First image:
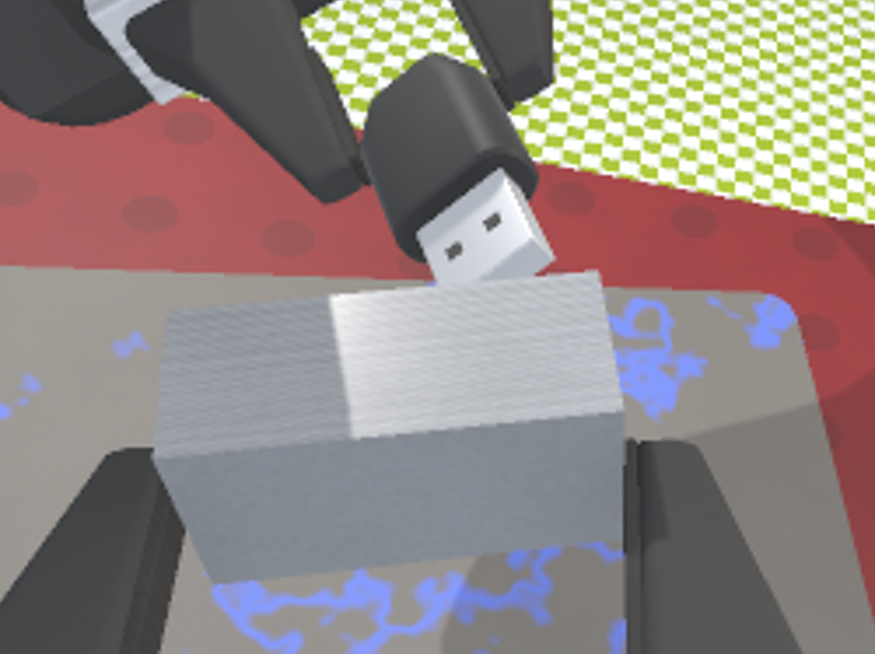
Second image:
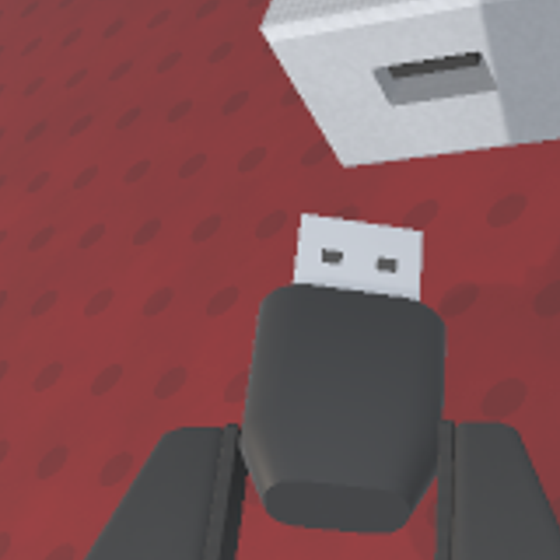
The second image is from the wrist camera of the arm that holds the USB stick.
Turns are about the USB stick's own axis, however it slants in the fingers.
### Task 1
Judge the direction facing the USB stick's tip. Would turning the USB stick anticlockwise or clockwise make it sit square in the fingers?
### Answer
Clockwise
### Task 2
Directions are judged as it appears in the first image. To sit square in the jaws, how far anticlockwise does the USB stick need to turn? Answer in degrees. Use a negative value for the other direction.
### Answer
-12
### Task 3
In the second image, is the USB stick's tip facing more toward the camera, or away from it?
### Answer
Away
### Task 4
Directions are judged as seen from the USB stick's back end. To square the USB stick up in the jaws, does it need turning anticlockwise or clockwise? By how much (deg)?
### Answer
Anticlockwise, 12°
